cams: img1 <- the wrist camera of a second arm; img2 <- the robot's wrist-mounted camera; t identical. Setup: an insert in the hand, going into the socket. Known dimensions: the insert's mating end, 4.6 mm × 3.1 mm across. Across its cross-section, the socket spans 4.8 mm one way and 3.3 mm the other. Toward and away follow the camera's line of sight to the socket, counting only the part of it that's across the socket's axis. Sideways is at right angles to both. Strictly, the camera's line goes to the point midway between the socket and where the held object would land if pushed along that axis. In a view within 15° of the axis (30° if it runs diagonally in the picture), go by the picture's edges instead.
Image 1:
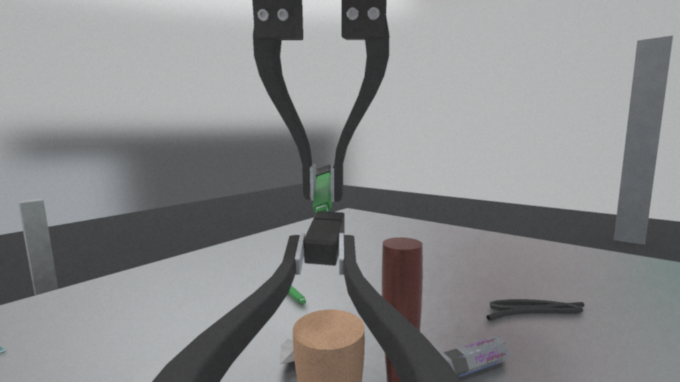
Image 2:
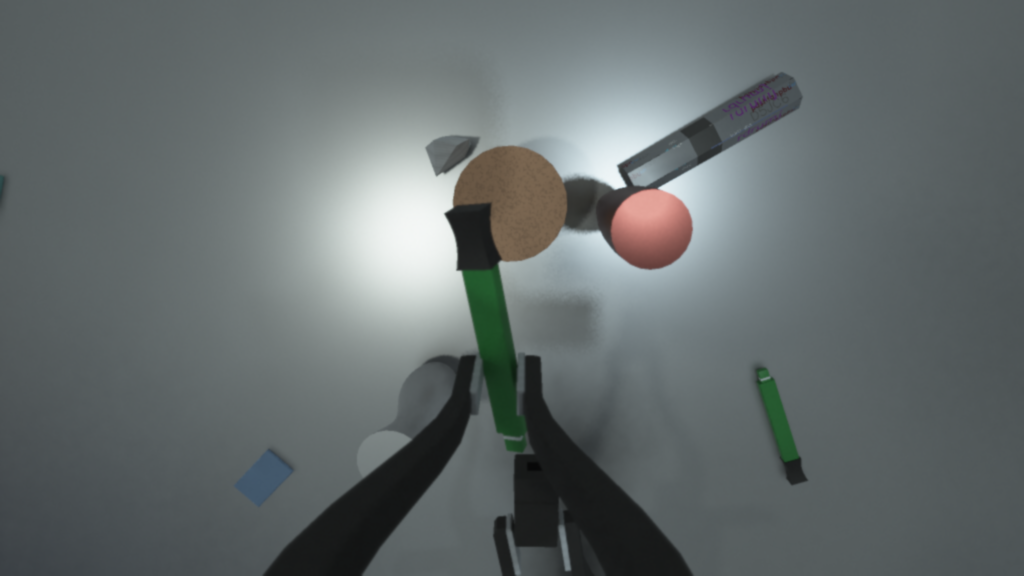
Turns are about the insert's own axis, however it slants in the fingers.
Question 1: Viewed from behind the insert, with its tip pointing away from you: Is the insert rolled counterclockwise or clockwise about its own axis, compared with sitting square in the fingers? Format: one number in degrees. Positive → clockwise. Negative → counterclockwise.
20
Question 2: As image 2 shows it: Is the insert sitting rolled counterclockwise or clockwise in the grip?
clockwise
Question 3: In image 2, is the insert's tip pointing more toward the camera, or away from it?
away
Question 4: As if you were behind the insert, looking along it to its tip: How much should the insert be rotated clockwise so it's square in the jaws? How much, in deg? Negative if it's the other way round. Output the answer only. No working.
-20
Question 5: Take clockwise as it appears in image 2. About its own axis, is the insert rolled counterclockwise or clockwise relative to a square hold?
clockwise
